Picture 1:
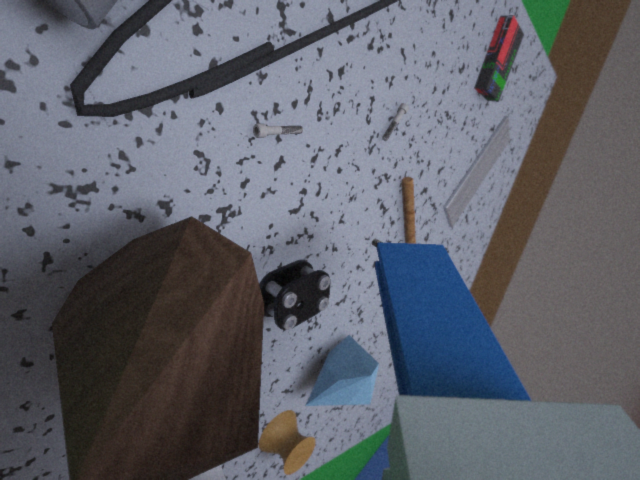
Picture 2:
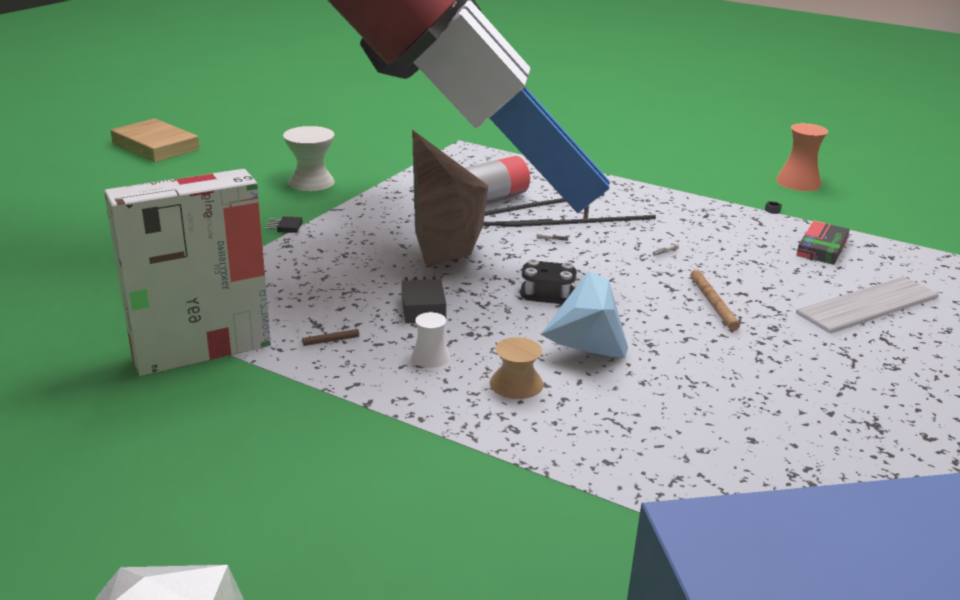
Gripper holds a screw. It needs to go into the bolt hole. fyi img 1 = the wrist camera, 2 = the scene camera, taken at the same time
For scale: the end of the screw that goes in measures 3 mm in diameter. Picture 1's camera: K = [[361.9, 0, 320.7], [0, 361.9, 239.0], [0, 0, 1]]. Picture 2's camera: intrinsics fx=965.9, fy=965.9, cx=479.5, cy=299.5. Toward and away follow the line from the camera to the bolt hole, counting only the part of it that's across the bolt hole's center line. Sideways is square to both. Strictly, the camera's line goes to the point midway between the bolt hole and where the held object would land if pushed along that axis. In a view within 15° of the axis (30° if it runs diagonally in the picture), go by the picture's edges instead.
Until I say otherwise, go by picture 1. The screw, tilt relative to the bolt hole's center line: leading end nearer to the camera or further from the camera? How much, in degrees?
Hard to tell from this view: somewhere between 20° nearer and 21° further. I'd look again from closer, or from another side.

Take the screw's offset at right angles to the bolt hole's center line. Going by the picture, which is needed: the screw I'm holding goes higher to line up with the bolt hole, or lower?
lower

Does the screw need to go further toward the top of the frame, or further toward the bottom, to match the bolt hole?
Further toward the bottom

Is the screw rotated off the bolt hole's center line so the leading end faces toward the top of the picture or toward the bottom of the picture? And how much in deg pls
Can't tell exactly from this view: somewhere between 19° up and 22° down. A closer look or another angle would help.

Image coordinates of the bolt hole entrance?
(300, 305)

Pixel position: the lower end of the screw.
(373, 241)

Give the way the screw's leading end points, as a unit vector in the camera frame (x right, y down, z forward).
[-0.68, -0.43, 0.59]

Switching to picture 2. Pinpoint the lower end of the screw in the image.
(585, 218)

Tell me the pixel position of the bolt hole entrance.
(544, 270)

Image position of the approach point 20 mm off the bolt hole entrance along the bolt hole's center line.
(546, 237)

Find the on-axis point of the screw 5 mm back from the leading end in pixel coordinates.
(586, 210)

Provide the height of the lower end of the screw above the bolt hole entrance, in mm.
20 mm

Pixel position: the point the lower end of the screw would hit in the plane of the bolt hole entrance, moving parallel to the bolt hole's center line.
(582, 249)

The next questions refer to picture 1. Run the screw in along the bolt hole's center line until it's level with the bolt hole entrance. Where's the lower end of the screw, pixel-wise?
(336, 224)
